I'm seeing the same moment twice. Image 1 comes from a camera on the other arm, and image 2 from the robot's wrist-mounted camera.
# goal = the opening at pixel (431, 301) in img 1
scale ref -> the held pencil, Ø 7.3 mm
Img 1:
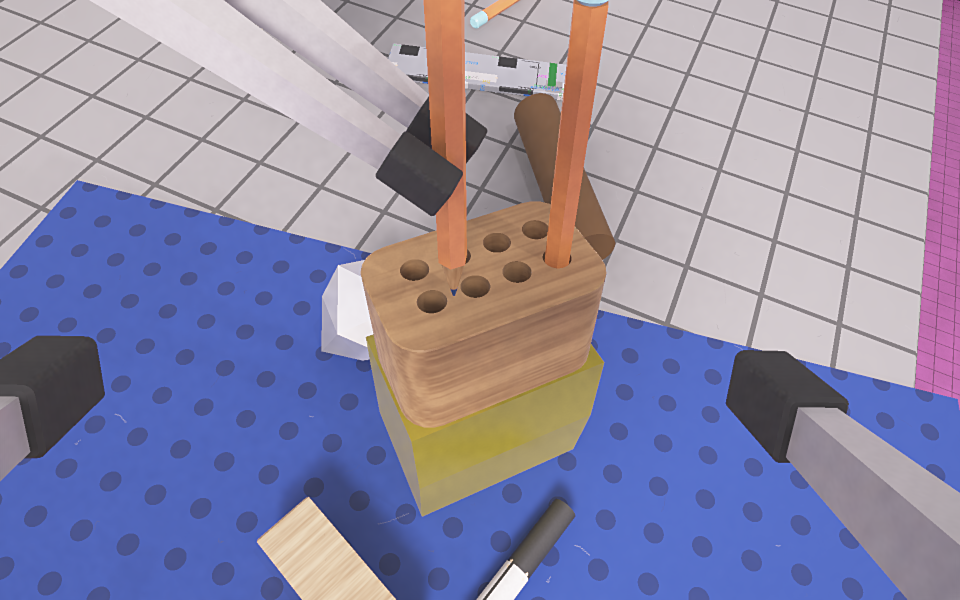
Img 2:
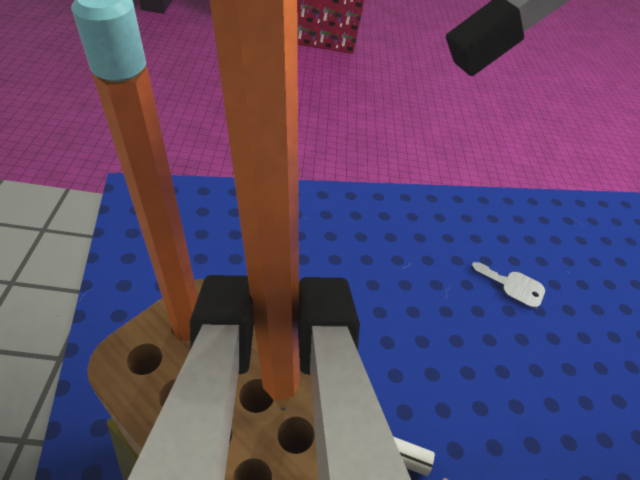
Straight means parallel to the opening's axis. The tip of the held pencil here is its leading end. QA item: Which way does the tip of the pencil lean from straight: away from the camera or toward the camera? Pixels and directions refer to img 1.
The tip leans 2° toward the camera.

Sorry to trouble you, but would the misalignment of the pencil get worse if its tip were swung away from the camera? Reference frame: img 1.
No

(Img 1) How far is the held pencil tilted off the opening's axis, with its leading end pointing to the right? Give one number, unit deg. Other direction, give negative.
-1

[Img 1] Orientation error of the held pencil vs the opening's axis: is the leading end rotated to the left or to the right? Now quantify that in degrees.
Left, 1°

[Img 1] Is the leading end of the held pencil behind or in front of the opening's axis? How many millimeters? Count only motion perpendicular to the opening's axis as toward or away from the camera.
0 mm

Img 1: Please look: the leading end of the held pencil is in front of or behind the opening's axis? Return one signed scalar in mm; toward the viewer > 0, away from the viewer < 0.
0
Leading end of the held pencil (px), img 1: (454, 295)
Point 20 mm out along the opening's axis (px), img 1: (426, 246)
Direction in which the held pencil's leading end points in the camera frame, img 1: [-0.01, 0.67, 0.74]
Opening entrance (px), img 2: (296, 434)
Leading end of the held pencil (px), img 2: (283, 409)
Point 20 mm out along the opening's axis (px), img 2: (298, 396)
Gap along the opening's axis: 1 mm
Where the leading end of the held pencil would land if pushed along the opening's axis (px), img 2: (283, 411)
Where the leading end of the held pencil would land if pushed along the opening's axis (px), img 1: (454, 298)
